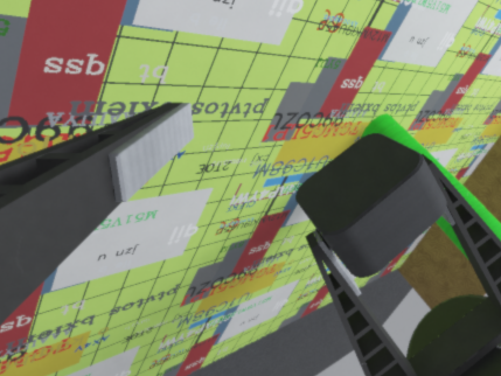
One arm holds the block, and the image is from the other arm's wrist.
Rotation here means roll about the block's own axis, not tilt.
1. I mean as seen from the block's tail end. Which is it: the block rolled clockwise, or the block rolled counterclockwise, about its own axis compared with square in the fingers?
Clockwise

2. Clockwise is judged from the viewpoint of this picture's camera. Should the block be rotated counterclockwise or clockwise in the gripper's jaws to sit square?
Clockwise
